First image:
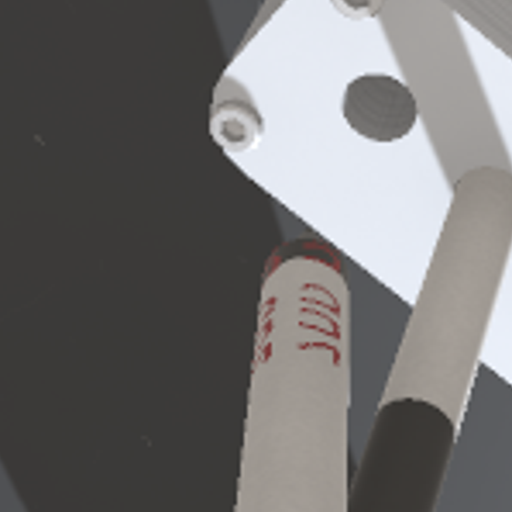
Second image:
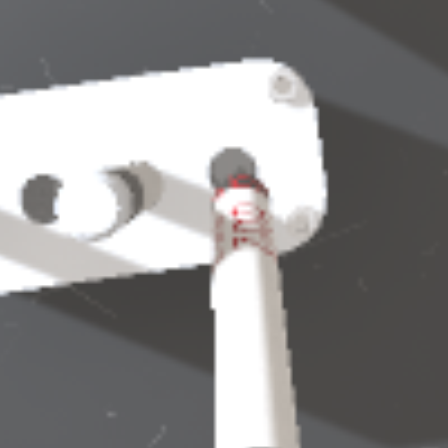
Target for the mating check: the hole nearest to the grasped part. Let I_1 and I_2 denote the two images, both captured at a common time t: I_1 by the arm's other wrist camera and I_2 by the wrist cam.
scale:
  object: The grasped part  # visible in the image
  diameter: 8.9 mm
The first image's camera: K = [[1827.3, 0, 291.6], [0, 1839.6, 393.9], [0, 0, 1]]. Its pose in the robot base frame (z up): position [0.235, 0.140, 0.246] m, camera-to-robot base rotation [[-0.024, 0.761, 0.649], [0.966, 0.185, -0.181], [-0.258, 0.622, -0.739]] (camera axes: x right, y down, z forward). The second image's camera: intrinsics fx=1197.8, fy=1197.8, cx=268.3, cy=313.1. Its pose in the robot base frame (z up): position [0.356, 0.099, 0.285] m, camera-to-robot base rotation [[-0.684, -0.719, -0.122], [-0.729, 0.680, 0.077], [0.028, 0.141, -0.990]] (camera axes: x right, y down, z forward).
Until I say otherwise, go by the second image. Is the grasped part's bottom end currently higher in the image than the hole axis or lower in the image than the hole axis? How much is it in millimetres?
1 mm higher

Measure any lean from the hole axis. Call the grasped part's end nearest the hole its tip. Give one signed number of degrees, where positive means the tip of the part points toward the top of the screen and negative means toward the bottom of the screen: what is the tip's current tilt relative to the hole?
19

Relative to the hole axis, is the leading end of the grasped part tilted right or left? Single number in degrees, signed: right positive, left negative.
-1

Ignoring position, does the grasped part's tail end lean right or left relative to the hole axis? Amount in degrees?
1° right
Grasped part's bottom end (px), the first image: (309, 231)
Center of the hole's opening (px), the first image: (379, 108)
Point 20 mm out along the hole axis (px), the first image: (339, 198)
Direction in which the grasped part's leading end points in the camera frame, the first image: [0.03, -0.44, 0.90]
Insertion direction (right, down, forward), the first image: [0.26, -0.62, 0.74]
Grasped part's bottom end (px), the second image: (240, 170)
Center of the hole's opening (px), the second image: (232, 172)
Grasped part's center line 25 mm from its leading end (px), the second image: (243, 229)
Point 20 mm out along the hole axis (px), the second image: (232, 175)
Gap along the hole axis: 28 mm
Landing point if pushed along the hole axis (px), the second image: (239, 166)
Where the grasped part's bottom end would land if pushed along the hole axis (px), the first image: (365, 105)

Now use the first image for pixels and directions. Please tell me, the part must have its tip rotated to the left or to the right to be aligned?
To the right.

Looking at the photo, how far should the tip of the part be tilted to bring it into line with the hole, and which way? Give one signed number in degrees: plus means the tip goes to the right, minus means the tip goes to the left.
7°
